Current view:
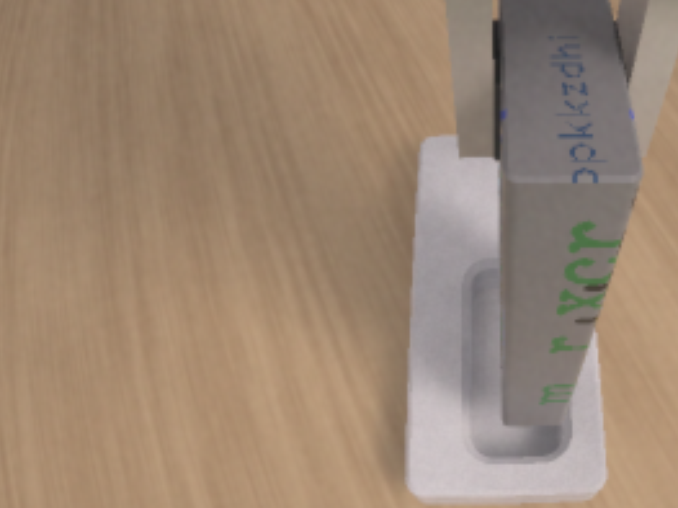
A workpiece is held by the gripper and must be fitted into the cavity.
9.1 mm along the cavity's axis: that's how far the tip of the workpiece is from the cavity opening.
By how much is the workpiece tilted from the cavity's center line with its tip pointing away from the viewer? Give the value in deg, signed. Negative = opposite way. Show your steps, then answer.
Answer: If it were straight, the workpiece would be seen about 22° from end-on
It's seen about 23° from end-on
Its tail end leans 23 - 22 = 1° away from the viewer, so its tip points toward the viewer
Final answer: -1
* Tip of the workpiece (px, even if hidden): (529, 338)
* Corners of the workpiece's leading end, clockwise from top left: (500, 261), (552, 260), (561, 423), (504, 425)
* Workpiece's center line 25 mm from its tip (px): (535, 288)
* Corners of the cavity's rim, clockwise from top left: (469, 265), (553, 263), (564, 453), (470, 456)
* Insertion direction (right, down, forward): [0.00, 0.46, 0.89]
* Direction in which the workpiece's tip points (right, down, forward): [0.00, 0.47, 0.89]
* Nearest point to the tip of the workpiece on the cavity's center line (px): (515, 340)
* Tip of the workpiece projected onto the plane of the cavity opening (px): (528, 352)
